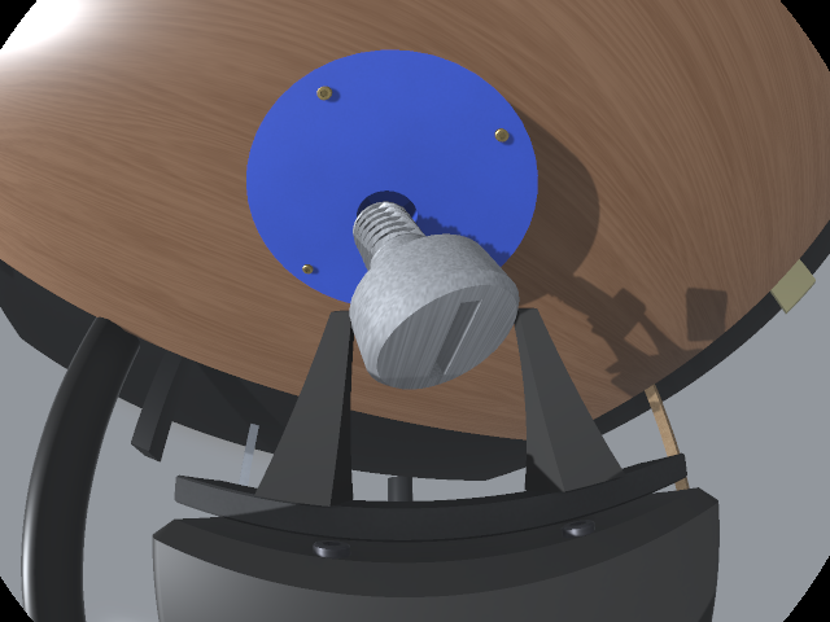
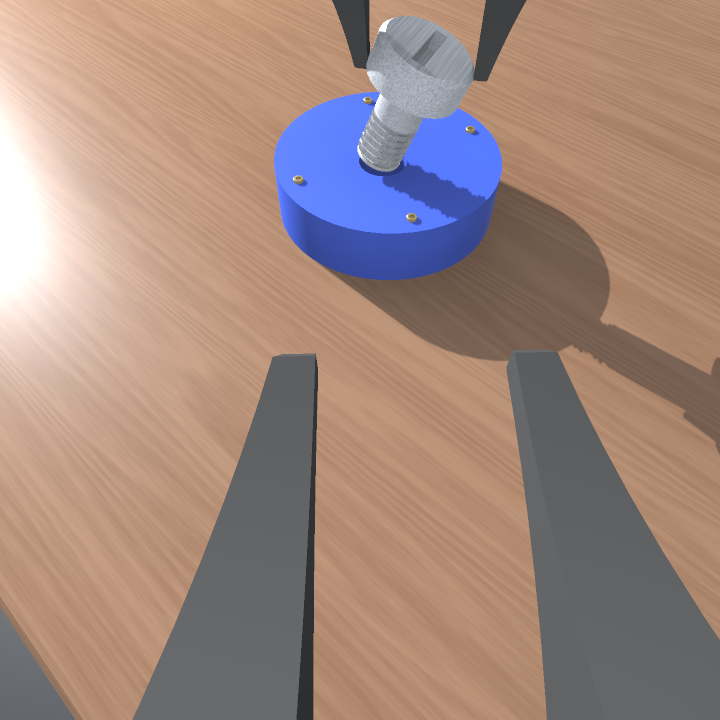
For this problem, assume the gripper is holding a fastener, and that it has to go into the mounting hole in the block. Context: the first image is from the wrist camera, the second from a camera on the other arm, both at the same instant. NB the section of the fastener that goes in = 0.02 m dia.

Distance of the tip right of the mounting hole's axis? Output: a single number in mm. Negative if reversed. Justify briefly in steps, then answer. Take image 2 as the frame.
Tip at (378, 155), mounting hole at (382, 161)
Gap along the axis ≈ 3.3 mm
Pushed straight in, it lands at (377, 162)
Its miss has a component of 5.0 px left
Scale that way ≈ 2.31 px/mm
Offset = 5.0 / 2.31 = 2.2 mm
Answer: -2.2
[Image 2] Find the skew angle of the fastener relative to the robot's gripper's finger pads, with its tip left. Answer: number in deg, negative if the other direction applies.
21
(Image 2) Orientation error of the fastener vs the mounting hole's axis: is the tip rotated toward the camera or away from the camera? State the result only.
away
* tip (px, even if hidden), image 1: (380, 227)
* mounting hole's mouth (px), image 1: (387, 218)
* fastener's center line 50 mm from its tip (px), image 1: (449, 342)
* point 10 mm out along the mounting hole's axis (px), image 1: (385, 234)
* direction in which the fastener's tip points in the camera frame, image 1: [-0.36, -0.70, 0.62]
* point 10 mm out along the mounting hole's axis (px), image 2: (383, 140)
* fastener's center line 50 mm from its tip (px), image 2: (429, 49)
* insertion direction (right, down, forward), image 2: [0.00, 0.57, 0.82]
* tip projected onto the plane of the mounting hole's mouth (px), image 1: (381, 222)
